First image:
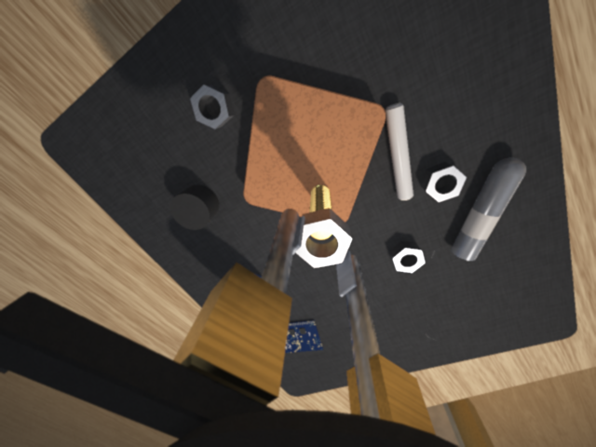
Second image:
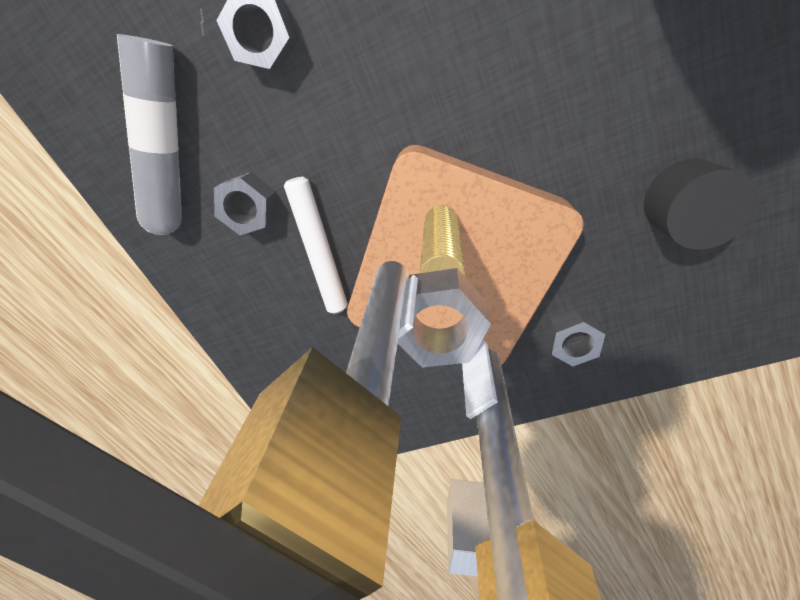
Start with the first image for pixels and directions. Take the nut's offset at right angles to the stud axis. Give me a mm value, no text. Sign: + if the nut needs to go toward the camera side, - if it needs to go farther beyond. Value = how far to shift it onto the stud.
-5.2
